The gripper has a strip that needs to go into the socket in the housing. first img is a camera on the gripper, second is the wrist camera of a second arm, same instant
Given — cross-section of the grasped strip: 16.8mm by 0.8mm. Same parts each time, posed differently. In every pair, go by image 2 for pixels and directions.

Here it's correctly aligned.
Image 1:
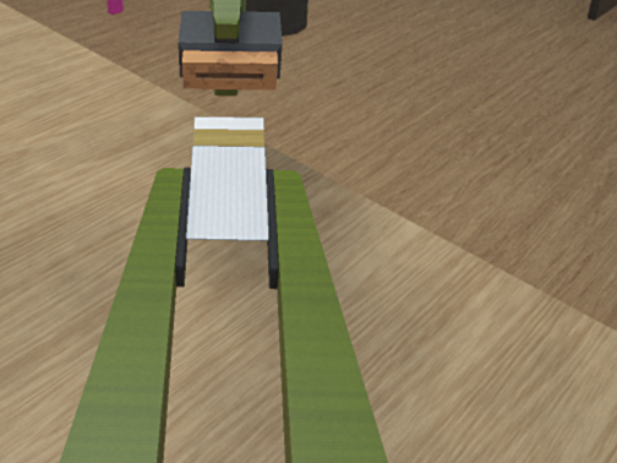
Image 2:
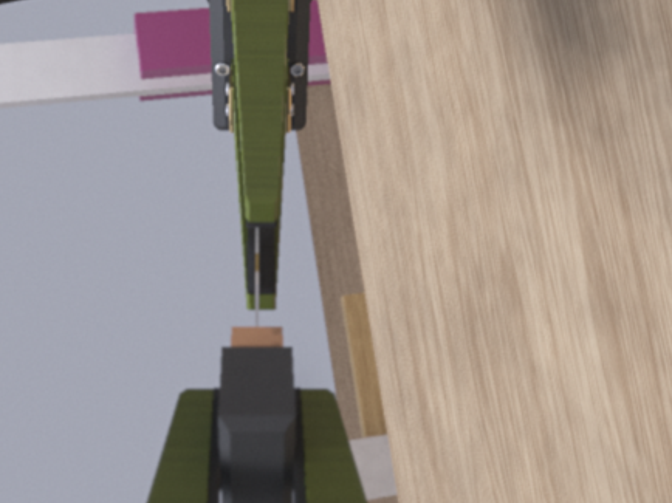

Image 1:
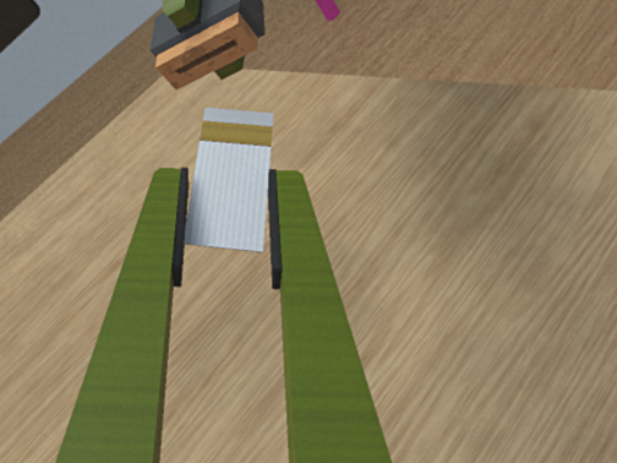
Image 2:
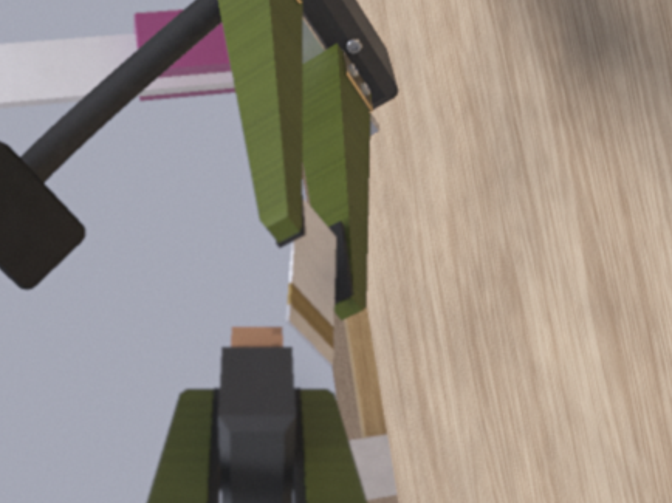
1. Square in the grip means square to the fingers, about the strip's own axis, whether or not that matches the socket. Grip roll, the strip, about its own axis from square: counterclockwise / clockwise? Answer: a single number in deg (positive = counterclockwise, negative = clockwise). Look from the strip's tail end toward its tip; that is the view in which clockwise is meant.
0
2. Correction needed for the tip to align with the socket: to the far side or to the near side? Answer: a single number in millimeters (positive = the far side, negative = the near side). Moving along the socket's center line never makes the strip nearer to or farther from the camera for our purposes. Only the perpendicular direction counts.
-3.7
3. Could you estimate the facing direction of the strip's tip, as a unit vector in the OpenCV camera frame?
[-0.08, 0.70, -0.71]

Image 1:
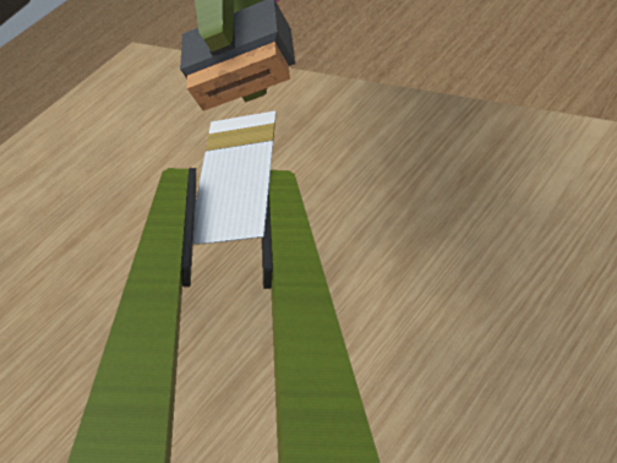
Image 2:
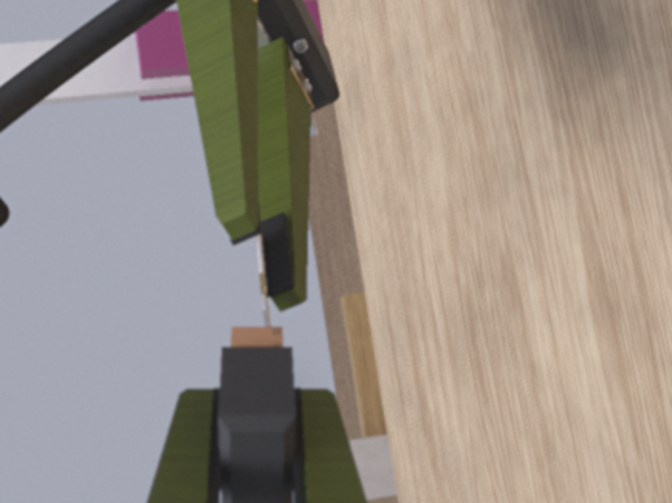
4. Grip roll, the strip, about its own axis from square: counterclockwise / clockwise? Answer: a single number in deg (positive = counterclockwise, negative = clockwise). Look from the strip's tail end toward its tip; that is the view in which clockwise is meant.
20
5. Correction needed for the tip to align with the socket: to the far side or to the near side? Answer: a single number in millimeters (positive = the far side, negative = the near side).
0.0
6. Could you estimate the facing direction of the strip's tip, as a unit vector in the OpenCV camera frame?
[0.07, 0.67, -0.74]

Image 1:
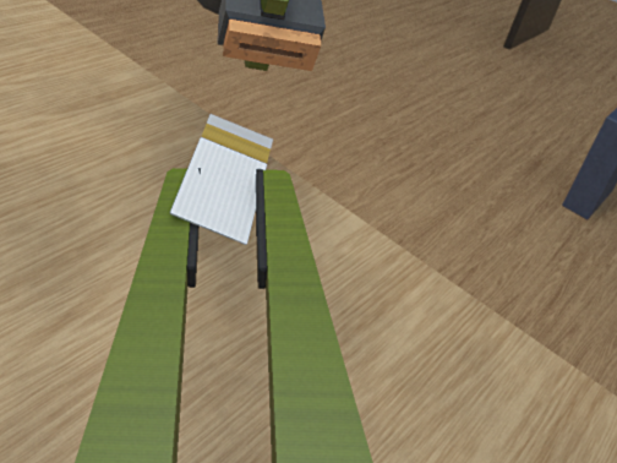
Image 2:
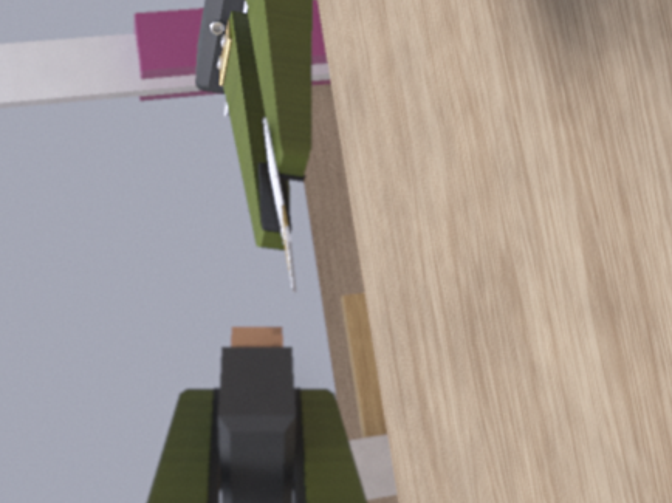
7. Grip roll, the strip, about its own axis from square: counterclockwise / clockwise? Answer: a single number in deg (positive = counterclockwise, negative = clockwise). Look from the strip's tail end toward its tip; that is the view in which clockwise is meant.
-18
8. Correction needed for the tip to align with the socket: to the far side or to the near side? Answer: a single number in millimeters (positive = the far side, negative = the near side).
6.7
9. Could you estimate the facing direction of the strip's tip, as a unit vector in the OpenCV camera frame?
[0.13, 0.73, -0.67]

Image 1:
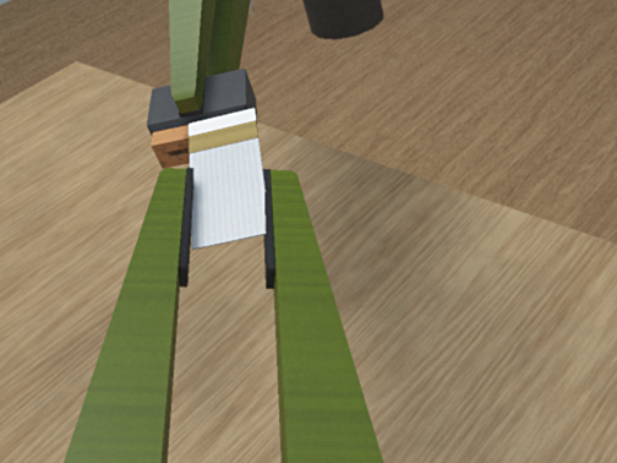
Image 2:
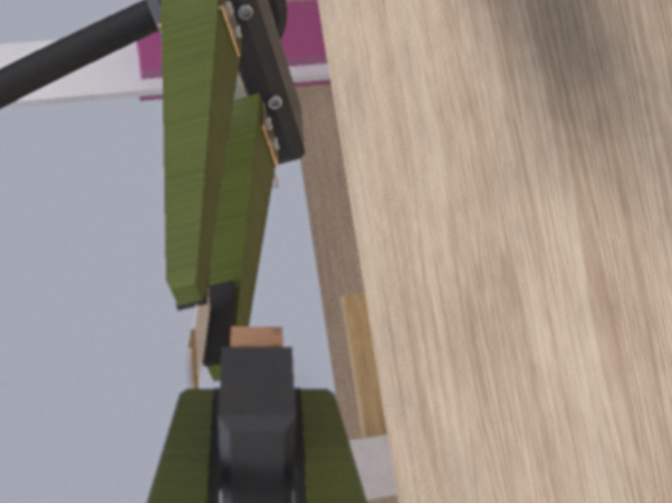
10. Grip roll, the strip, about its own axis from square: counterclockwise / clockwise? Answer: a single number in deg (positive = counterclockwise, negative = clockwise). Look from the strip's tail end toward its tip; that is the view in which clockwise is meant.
16
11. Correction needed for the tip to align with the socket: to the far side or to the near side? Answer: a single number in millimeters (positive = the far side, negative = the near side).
-10.5
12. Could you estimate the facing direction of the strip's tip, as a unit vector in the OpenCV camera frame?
[-0.05, 0.53, -0.85]
